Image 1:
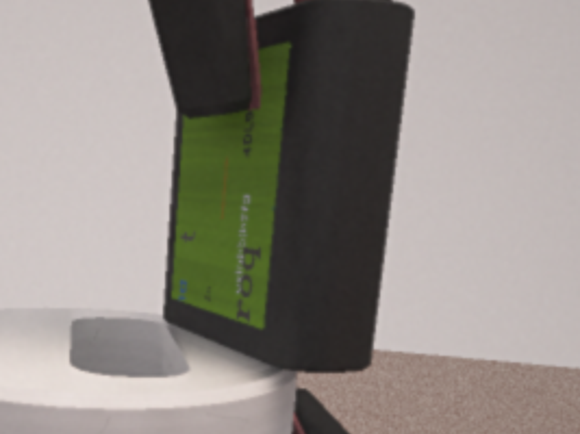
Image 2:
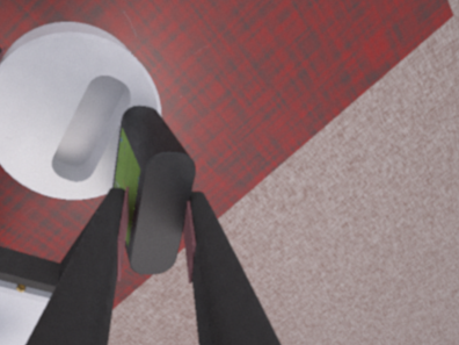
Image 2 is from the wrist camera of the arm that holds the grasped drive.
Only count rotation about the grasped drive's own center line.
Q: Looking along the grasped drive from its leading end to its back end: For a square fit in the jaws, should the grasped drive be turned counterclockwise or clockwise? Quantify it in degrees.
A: 7° clockwise
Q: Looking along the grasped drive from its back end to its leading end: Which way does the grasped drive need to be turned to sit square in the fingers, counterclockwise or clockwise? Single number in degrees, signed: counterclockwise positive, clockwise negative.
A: 7
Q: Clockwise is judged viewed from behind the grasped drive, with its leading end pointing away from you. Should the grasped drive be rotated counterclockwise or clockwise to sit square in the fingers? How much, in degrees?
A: 7° counterclockwise
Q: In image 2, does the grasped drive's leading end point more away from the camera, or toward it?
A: away
